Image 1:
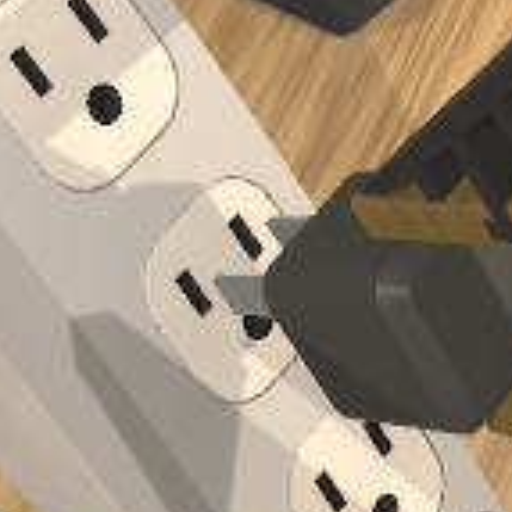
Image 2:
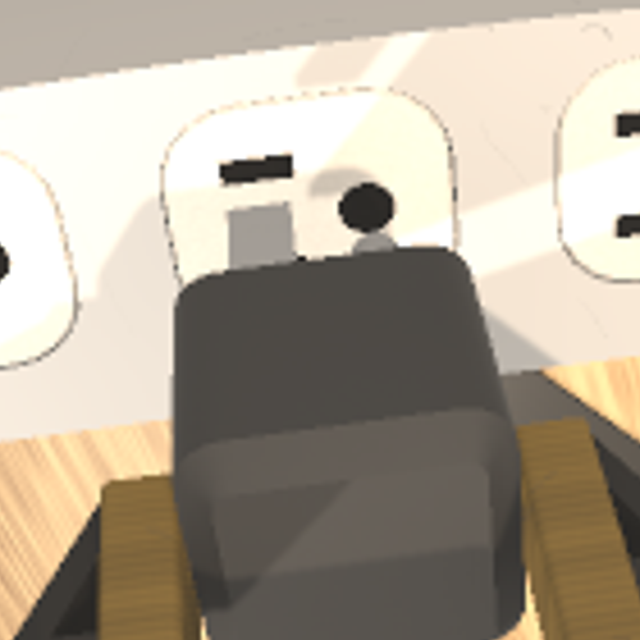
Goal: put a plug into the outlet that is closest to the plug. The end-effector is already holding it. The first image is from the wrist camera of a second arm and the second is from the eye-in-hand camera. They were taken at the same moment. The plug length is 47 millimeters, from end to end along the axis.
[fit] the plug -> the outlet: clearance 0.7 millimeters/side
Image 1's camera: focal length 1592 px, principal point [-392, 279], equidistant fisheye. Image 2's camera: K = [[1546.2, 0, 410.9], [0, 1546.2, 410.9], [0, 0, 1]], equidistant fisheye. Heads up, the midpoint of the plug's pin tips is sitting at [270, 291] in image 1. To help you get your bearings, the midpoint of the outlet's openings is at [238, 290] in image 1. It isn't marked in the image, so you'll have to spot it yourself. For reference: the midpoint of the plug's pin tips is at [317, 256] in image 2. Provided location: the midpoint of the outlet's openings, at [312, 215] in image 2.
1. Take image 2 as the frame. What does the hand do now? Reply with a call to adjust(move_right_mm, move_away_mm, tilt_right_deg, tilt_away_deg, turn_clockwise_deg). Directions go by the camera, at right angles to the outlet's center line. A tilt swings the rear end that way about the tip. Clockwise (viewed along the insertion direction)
adjust(0.0, 0.0, 0, 0, 0)
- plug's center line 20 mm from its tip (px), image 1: [355, 295]
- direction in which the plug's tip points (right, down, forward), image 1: [-0.22, -0.01, 0.98]
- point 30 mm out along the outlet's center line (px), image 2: [334, 383]
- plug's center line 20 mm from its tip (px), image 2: [332, 372]
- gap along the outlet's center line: 8 mm
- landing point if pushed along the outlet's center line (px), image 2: [311, 215]
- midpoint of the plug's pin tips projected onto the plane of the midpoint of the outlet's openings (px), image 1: [238, 290]
